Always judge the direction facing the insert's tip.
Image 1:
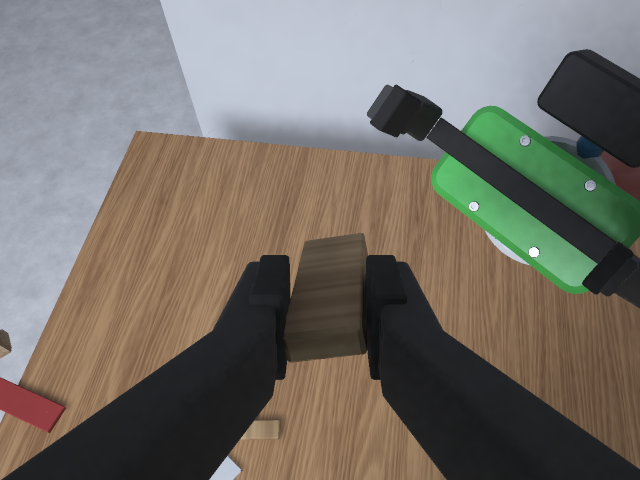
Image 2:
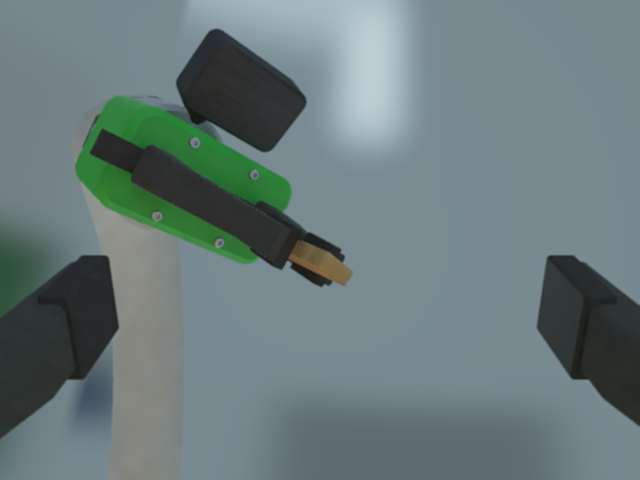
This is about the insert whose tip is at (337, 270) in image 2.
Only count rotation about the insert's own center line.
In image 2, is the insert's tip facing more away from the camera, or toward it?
Toward
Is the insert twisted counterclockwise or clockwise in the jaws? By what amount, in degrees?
11 degrees clockwise
